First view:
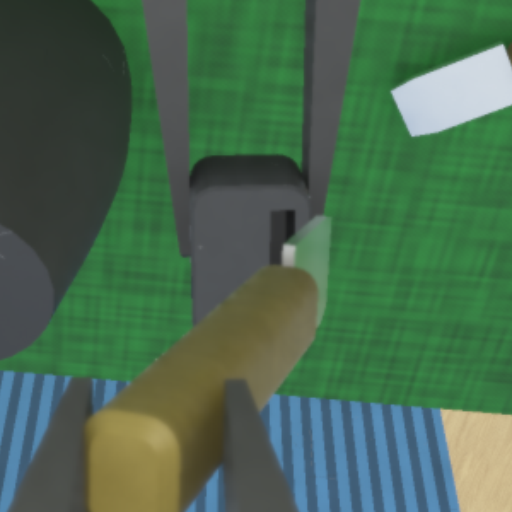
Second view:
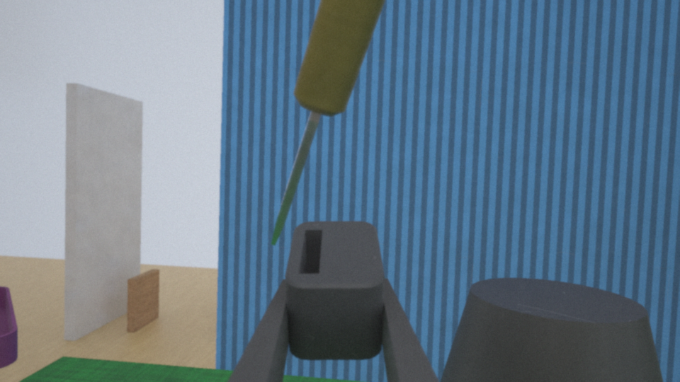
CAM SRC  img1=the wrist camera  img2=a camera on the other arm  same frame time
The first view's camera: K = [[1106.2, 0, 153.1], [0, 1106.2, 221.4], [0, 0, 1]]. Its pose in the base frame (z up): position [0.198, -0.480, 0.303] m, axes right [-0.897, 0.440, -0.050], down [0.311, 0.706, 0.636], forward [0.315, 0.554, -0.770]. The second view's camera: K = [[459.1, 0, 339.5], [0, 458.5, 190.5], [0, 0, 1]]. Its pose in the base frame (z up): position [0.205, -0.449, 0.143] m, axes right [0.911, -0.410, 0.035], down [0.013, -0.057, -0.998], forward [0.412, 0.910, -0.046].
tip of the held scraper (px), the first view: (326, 261)
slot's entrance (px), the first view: (282, 264)
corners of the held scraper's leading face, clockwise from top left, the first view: (326, 216), (331, 216), (326, 305), (321, 305)
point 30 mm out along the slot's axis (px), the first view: (296, 322)
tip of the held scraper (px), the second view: (279, 223)
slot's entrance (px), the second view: (311, 249)
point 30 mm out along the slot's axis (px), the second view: (308, 151)
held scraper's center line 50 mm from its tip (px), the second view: (337, 45)
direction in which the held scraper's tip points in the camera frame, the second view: [-0.32, 0.81, 0.49]
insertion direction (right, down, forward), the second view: [0.01, 0.93, 0.38]
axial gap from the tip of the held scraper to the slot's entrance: 0.0110 m
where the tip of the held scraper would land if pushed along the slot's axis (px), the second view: (281, 259)
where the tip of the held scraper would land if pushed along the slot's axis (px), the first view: (319, 242)
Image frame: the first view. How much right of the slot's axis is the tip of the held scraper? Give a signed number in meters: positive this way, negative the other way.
+0.0093
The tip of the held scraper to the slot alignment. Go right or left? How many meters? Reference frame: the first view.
left, 0.0093 m
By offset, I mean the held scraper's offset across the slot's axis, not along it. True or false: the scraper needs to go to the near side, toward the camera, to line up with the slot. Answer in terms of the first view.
False
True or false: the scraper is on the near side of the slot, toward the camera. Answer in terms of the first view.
True
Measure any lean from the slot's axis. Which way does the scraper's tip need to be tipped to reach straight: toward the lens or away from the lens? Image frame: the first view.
Toward the lens, by 14°.
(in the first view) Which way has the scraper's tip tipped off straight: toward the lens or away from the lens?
Away from the lens, by 14°.
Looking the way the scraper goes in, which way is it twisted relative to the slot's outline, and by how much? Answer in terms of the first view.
Clockwise, 2°
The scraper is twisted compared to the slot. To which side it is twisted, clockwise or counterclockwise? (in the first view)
Clockwise
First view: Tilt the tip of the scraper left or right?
Left
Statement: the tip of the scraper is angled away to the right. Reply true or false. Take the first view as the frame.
true
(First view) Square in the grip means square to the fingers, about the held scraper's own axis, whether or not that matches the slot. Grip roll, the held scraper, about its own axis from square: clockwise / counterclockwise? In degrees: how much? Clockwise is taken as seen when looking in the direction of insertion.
clockwise, 1°
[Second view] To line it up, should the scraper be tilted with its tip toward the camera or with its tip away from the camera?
Tilt it 11° with its tip toward the camera.
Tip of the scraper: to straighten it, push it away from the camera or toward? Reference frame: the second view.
Toward
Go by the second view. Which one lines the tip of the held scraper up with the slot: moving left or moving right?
right
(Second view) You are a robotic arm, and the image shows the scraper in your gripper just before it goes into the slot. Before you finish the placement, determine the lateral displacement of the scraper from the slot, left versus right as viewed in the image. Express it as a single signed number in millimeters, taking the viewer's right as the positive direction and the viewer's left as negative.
-8.7 mm
